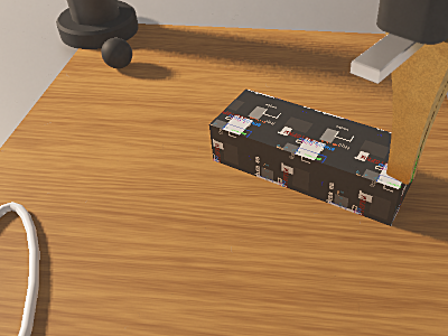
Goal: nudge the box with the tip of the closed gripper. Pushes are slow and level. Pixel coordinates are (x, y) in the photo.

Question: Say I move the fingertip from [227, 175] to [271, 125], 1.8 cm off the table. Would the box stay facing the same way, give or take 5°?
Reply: No
